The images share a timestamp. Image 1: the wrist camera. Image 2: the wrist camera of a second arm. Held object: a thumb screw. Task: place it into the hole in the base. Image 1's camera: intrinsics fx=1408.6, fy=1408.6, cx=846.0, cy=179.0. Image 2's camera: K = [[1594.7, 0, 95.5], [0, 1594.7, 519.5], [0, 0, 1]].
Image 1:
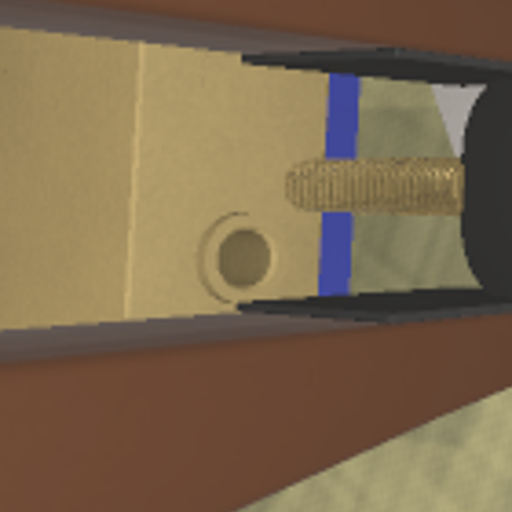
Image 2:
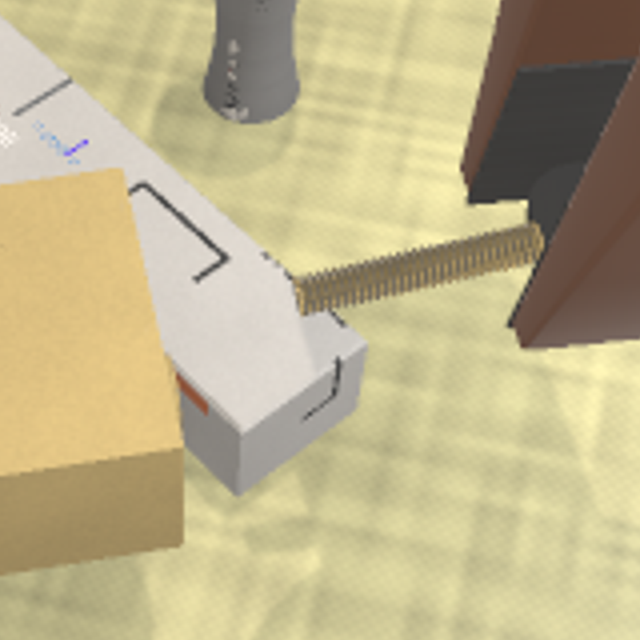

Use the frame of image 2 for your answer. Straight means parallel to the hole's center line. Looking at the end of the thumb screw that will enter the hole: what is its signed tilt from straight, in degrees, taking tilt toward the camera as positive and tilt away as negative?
-6.0°
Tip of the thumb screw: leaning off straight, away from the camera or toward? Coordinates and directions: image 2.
Away
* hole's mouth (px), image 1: [247, 258]
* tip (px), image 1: [306, 185]
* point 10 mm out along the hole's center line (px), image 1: [308, 262]
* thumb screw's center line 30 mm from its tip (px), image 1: [494, 187]
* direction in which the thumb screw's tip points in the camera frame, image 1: [-0.75, 0.00, 0.66]
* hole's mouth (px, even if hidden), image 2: [174, 394]
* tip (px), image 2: [296, 297]
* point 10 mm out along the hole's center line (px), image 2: [260, 380]
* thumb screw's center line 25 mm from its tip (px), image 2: [513, 247]
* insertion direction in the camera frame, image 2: [-0.99, 0.16, -0.04]
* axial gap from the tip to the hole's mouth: 15.6 mm
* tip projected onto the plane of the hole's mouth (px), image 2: [162, 318]
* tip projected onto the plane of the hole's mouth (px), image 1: [210, 183]
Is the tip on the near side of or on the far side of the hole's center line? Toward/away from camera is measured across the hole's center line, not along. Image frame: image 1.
near side
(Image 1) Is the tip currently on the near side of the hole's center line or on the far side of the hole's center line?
near side
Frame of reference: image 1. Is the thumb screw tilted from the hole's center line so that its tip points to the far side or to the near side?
far side
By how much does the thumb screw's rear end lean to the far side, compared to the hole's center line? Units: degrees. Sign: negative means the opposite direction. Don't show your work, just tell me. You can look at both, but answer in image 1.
-7.2
